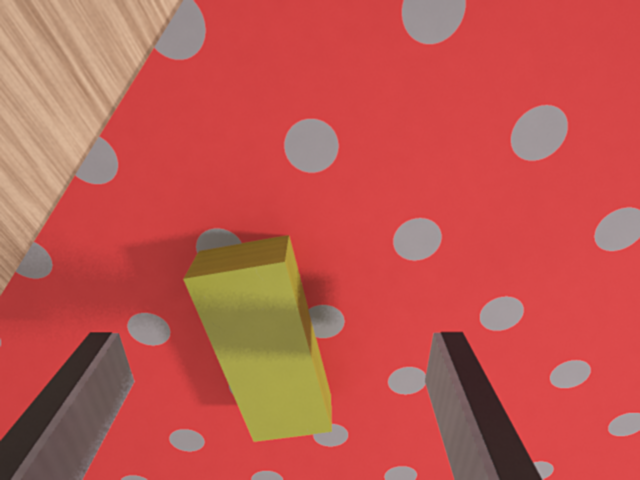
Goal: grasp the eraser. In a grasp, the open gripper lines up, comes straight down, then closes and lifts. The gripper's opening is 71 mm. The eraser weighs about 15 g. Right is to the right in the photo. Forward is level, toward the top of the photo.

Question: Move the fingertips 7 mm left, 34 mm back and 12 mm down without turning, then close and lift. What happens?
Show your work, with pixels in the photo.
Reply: Open fingertips: [147, 410] and [380, 410]
Their height above the table: 9 mm
Way in: clear.
The fingers overlap it by 5 mm from their tips.
Width at the pads: 24 mm
Once gripped, the pads press on it head-on.
Weight: about 15 g
Center of mass: [269, 347], 24 mm horizontally from the middle of where it's gripped
The pads can hold that.
Answer: It's held firmly, and lifts cleanly.
